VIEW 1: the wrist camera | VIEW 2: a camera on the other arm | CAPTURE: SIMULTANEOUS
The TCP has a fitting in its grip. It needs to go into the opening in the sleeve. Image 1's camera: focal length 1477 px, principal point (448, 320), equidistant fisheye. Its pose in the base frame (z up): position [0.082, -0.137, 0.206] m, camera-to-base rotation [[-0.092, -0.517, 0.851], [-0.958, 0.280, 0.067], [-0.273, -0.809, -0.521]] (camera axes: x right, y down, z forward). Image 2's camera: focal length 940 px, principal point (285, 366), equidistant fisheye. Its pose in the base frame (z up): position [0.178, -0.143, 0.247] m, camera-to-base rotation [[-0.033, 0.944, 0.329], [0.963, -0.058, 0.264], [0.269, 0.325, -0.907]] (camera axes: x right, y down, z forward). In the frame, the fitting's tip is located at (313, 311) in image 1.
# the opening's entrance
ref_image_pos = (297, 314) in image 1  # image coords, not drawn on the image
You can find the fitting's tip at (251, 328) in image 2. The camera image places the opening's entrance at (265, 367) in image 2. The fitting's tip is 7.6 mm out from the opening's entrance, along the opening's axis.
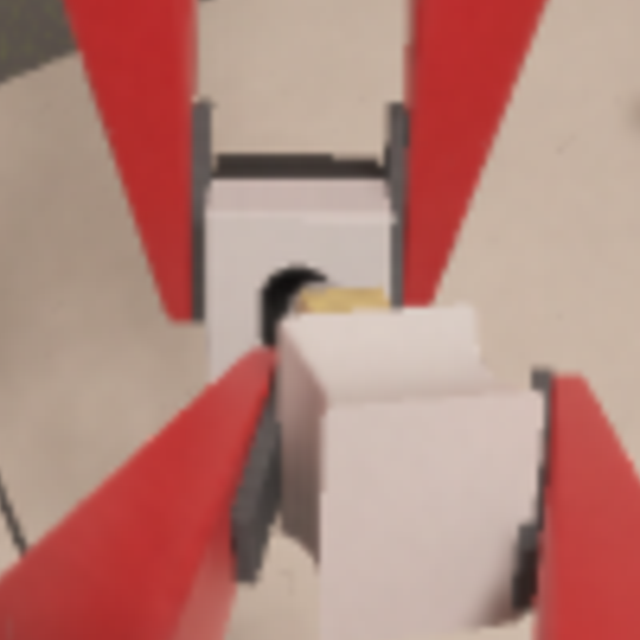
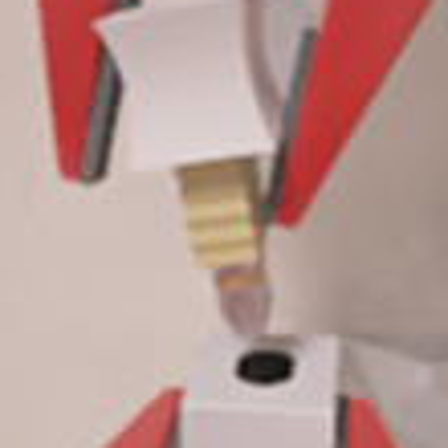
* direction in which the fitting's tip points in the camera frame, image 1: [-0.29, -0.39, 0.88]
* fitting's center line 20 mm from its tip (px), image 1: (358, 393)

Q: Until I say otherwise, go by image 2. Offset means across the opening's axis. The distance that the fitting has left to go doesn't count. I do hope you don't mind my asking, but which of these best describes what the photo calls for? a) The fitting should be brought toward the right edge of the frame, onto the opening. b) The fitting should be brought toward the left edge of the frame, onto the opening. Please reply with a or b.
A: a

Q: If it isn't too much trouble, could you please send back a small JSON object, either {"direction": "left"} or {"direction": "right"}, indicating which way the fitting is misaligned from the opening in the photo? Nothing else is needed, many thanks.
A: {"direction": "left"}
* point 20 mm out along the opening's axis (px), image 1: (298, 393)

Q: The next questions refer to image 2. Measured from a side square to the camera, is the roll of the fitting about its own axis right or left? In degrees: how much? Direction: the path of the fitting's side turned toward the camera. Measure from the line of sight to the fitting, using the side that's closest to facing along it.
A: 11.1° left

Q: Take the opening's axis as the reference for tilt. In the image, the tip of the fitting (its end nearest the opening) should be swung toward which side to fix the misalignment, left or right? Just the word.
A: left

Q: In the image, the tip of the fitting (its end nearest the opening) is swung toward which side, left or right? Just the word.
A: right

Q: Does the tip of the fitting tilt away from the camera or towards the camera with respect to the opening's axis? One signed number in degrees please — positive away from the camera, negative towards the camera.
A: -1.0

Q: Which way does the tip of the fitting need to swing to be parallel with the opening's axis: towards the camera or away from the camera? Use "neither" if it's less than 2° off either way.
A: neither

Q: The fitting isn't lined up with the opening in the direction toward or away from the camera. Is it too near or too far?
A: Too near

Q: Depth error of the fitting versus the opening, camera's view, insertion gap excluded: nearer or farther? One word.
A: nearer
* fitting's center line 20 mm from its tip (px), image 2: (222, 185)
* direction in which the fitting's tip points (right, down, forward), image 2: [0.17, 0.88, 0.44]
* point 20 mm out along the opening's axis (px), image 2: (267, 232)
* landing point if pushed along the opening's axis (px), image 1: (312, 284)
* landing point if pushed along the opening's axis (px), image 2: (251, 378)
